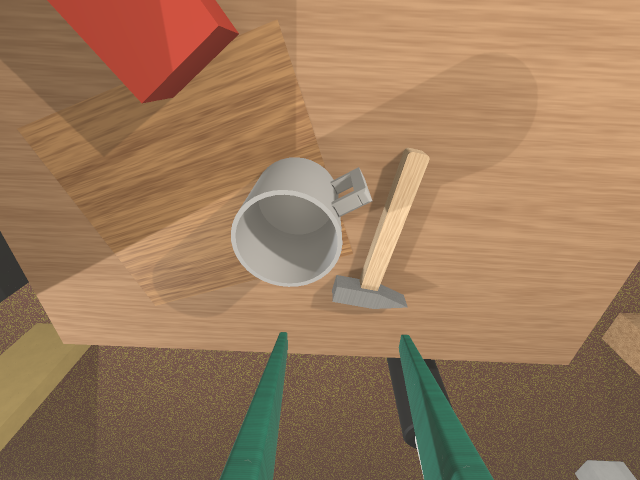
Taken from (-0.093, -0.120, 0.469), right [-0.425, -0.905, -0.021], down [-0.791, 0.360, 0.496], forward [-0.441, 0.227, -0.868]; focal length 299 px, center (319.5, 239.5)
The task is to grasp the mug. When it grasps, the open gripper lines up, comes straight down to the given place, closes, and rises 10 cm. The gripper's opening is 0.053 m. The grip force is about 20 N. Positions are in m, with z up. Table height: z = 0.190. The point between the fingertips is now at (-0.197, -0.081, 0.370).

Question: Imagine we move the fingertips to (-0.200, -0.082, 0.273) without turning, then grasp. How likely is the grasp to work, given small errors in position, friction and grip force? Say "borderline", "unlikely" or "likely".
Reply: borderline

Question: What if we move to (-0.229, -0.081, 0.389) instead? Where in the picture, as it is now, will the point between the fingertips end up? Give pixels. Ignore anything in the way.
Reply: (372, 415)

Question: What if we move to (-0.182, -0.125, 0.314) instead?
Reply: (398, 225)

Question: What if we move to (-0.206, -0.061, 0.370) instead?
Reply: (314, 363)
